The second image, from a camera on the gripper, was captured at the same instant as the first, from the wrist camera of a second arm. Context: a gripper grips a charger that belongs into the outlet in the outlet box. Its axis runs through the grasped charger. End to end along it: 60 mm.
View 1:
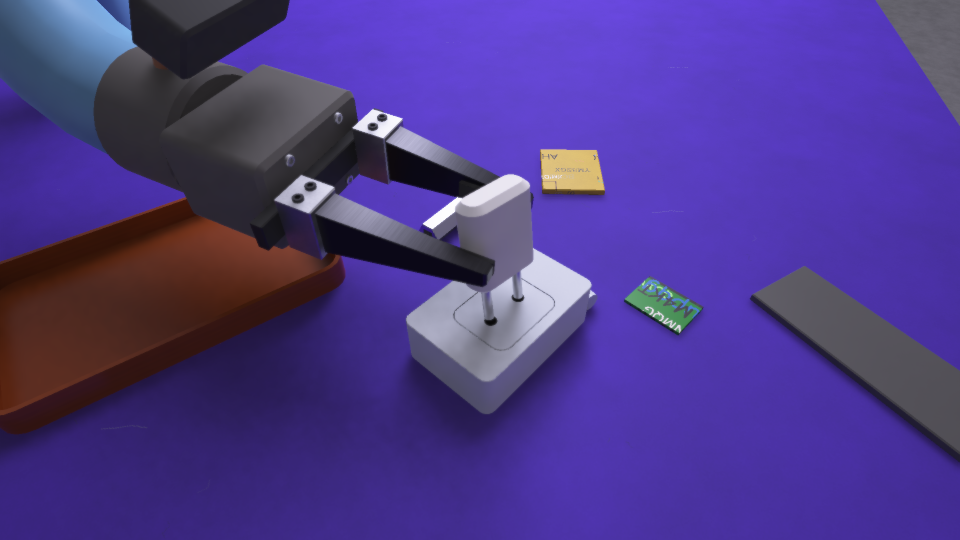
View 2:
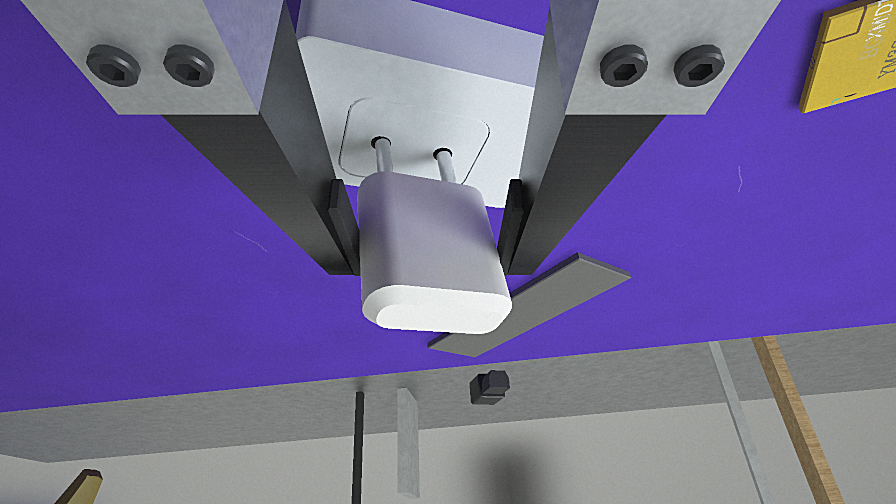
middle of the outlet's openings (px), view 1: [504, 308]
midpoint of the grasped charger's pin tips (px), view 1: [504, 306]
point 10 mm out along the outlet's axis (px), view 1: [505, 293]
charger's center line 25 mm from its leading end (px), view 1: [499, 262]
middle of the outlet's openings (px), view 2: [412, 149]
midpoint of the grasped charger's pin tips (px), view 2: [413, 149]
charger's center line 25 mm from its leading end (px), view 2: [423, 208]
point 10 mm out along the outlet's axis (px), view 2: [412, 174]
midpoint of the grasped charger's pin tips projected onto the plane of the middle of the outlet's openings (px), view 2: [413, 147]
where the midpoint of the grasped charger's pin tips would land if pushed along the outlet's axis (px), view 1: [503, 307]
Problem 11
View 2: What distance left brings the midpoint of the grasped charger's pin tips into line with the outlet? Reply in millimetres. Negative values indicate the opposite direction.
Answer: 0.4
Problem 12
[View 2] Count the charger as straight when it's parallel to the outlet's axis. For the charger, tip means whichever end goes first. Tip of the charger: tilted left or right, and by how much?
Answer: Left by 5°
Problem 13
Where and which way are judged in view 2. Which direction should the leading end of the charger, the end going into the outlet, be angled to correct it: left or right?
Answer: right
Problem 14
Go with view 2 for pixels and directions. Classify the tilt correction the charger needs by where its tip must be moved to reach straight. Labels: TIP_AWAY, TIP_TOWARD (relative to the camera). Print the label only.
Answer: TIP_TOWARD
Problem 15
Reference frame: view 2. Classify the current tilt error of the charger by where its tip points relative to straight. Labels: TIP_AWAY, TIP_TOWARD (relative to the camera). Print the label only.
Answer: TIP_AWAY
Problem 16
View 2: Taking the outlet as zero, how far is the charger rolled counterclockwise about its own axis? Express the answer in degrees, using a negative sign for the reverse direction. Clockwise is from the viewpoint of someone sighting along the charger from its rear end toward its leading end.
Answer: -3
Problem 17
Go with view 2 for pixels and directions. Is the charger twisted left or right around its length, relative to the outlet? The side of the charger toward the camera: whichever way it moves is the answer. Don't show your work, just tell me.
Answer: right
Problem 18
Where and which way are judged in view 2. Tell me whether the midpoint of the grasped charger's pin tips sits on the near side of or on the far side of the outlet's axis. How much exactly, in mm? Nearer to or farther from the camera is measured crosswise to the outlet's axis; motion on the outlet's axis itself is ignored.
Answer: 0.5 mm to the near side
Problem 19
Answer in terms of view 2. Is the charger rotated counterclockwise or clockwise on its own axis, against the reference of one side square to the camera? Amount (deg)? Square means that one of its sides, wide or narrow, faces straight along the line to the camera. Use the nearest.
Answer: 24° clockwise
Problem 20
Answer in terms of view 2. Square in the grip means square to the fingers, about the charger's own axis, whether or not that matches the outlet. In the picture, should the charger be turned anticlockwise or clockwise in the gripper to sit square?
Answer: anticlockwise
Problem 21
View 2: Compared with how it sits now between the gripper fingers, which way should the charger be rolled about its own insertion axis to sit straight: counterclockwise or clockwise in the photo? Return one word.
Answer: counterclockwise
